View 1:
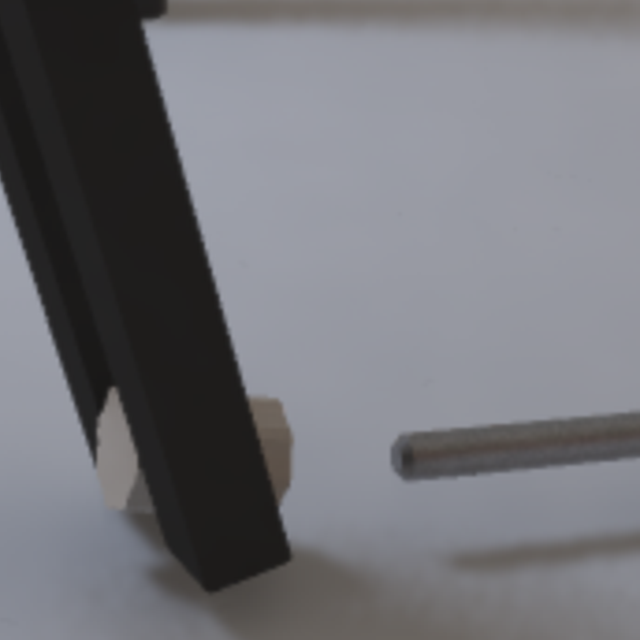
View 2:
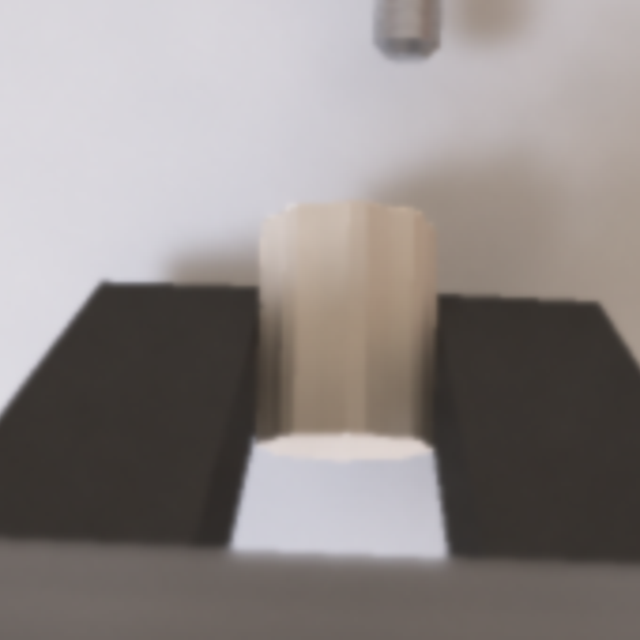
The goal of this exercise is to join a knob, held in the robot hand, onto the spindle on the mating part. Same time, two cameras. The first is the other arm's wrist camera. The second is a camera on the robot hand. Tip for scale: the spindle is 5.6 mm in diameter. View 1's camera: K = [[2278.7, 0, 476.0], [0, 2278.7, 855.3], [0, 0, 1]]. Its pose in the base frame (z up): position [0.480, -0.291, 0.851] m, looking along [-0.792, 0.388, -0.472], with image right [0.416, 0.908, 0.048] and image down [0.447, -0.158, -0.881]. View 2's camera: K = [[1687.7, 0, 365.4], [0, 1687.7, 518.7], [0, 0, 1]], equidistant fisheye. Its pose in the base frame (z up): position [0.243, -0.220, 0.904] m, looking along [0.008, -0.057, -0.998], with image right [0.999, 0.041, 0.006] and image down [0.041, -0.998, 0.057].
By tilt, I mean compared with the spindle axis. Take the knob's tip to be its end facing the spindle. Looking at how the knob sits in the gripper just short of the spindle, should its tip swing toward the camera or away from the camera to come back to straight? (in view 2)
Its tip should swing 9° toward the camera.

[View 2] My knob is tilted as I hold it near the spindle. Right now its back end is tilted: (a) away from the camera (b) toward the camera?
b
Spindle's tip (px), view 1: [395, 458]
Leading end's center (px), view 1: [269, 458]
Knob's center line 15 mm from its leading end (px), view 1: [146, 450]
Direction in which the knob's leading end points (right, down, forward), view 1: [0.88, -0.02, 0.48]
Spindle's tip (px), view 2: [405, 58]
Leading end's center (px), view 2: [348, 224]
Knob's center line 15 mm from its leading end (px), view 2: [345, 405]
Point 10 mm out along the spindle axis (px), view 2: [401, 177]
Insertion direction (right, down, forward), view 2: [0.04, -1.00, -0.06]
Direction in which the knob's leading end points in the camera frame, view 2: [0.01, -0.99, 0.11]
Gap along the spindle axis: 14 mm
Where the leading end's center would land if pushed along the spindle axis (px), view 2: [356, 55]
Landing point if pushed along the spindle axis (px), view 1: [382, 447]

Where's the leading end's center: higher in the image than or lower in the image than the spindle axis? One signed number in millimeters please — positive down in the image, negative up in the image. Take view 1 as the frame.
-1

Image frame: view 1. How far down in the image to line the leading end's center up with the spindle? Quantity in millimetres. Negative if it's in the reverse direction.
1
